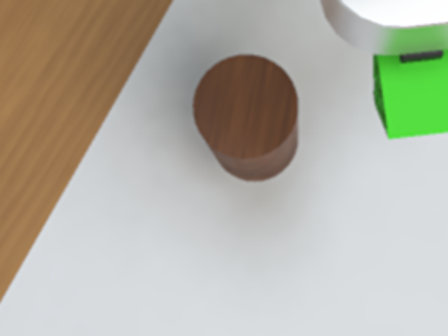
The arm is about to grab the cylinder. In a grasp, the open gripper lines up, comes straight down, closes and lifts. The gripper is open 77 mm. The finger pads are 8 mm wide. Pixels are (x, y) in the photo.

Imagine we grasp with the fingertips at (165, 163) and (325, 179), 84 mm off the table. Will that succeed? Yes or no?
No
